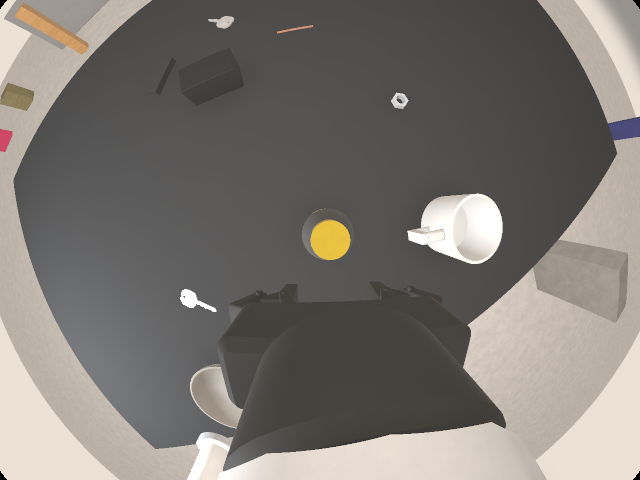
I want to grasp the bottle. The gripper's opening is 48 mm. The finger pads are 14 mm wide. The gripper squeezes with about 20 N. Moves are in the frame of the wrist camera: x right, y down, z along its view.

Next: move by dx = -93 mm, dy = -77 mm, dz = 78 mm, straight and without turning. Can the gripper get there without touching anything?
No.

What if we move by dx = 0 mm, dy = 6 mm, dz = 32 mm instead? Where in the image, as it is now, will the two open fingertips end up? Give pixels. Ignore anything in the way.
(301, 293) and (360, 291)

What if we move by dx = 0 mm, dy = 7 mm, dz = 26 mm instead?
(301, 295) and (361, 293)

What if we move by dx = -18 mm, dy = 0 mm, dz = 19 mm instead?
(276, 288) and (339, 287)

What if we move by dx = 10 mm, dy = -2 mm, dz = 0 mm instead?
(313, 291) and (383, 288)

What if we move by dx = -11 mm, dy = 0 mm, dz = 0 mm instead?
(281, 293) and (352, 292)

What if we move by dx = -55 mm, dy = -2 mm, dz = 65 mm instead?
(247, 275) and (296, 275)

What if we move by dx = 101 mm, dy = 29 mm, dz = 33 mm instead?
(418, 315) and (463, 309)

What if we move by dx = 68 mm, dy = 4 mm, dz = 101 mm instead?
(368, 276) and (409, 274)
